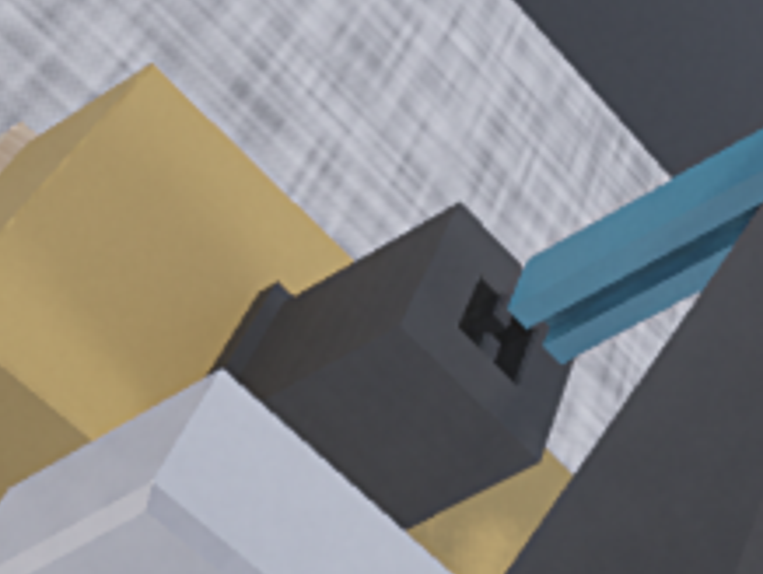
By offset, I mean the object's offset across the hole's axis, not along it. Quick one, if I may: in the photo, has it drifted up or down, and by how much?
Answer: Down, 1 mm

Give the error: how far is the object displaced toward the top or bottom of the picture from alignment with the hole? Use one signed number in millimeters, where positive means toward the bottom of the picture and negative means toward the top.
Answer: +1 mm

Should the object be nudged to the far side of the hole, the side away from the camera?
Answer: Yes

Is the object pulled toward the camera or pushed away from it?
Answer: pulled

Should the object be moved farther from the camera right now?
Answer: Yes
